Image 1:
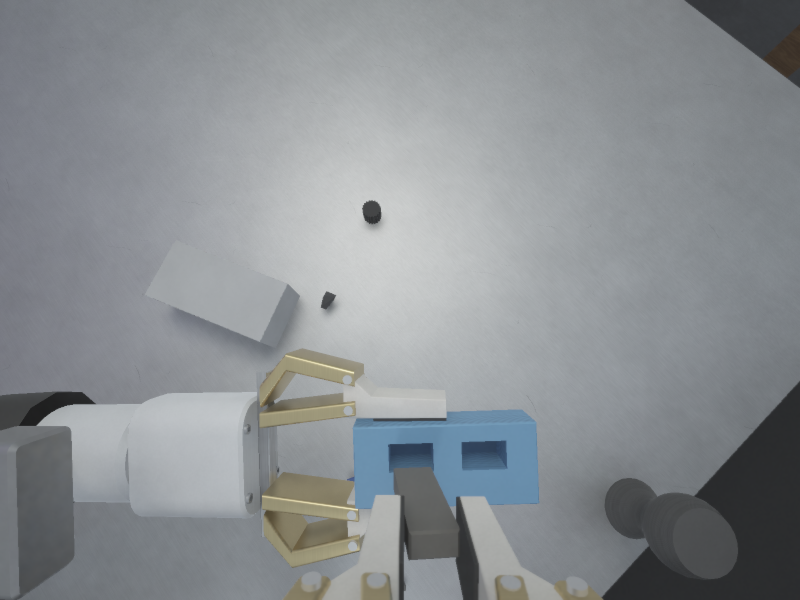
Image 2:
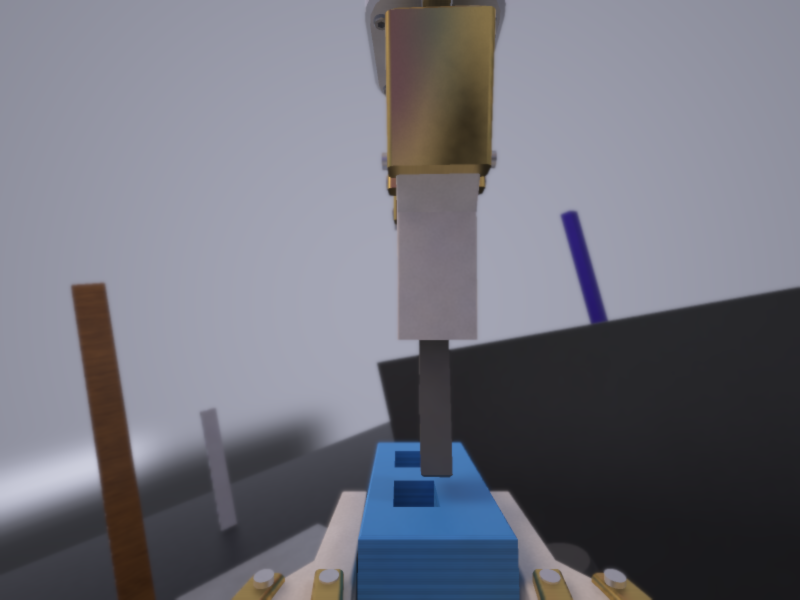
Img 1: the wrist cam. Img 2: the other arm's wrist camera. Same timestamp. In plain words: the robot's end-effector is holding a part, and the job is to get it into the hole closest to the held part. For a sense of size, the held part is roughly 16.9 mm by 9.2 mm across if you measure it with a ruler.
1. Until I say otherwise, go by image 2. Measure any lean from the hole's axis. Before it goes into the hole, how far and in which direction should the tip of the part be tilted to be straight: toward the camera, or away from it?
7° away from the camera
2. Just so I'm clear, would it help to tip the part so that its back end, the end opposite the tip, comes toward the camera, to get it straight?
Yes
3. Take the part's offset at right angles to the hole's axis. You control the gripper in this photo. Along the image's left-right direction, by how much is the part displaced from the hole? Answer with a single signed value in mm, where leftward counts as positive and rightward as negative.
-6.3 mm
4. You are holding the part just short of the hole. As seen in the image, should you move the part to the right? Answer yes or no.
No
